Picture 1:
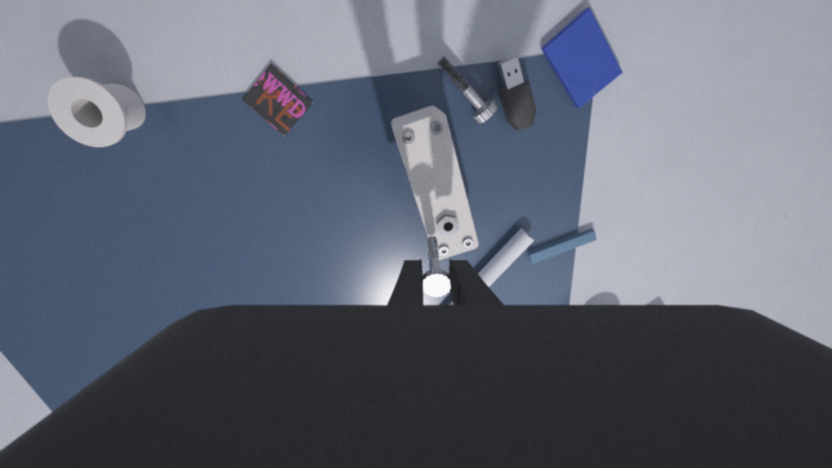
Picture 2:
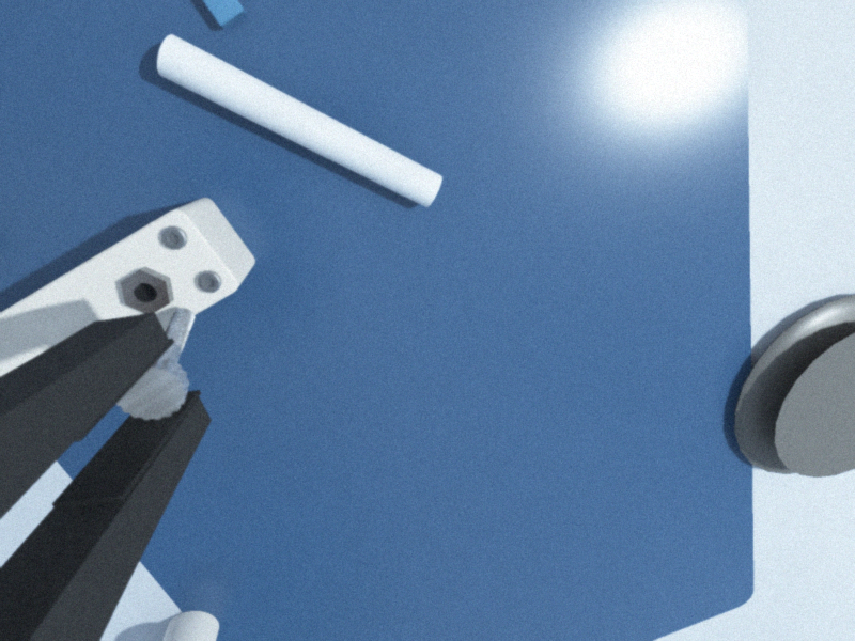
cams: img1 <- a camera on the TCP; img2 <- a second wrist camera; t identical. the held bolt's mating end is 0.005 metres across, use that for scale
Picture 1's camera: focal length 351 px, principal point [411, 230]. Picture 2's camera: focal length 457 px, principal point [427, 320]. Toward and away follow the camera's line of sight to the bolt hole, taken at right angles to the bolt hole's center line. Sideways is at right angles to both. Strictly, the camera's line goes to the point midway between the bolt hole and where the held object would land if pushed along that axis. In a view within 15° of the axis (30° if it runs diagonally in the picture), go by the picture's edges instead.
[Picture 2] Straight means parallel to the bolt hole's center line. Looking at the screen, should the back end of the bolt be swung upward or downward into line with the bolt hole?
upward
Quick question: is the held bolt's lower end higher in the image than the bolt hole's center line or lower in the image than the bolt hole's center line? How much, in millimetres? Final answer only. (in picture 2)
Lower, 6.5 mm
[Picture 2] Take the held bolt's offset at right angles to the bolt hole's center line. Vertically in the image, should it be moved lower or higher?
Higher
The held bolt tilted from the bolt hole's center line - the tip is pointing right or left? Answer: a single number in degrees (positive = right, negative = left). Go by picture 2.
-6
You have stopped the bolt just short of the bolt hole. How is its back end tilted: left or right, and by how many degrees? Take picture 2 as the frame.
Right, 6°
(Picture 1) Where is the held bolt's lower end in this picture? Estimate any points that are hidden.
[432, 239]
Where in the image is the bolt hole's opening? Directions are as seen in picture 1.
[448, 226]
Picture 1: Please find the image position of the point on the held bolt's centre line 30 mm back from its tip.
[435, 278]
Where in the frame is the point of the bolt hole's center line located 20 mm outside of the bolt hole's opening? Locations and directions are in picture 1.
[456, 246]
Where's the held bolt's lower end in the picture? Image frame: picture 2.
[184, 316]
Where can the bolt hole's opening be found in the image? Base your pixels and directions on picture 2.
[145, 293]
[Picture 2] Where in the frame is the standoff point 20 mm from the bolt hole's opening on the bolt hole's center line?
[106, 323]
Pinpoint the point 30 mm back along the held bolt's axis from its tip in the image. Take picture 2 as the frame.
[156, 379]
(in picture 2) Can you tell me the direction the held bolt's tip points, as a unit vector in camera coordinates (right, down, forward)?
[-0.27, -0.43, 0.86]
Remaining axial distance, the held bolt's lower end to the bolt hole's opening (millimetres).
0.5 mm
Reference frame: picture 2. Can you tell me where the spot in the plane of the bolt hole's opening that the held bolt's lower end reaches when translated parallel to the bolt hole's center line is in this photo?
[184, 315]
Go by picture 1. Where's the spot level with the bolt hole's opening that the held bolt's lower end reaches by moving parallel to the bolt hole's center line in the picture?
[432, 239]
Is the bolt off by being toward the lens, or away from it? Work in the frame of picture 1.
Away from the lens, 3.4 mm.
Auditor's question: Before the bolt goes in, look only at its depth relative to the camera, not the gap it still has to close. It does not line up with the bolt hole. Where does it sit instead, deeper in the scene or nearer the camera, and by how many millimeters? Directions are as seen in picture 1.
Deeper in the scene, 3.4 mm
